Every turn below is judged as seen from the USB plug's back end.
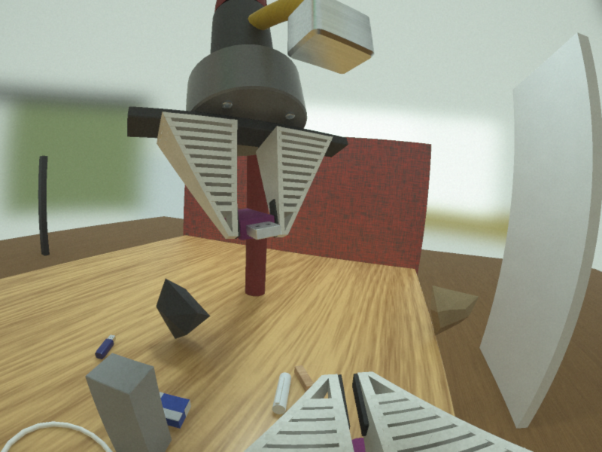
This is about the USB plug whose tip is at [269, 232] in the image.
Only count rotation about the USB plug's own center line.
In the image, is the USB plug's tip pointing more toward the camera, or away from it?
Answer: toward
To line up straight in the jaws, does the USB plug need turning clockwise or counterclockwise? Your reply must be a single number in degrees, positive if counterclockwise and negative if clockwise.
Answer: 9
